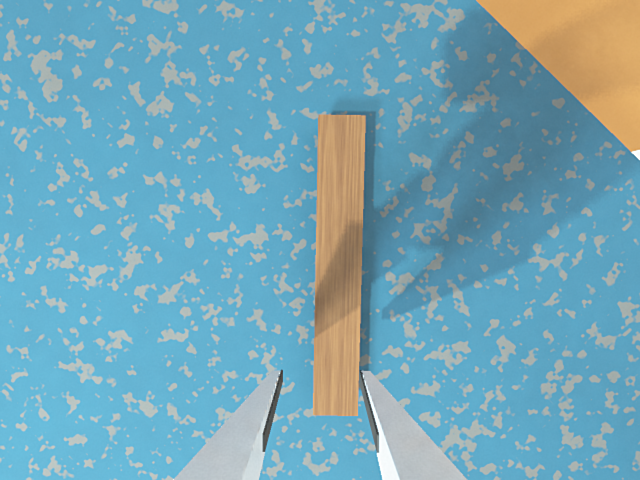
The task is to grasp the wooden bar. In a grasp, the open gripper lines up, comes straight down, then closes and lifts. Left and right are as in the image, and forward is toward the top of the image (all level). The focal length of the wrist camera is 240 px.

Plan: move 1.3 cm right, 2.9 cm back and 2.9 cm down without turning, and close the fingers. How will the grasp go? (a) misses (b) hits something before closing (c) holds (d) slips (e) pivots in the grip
c
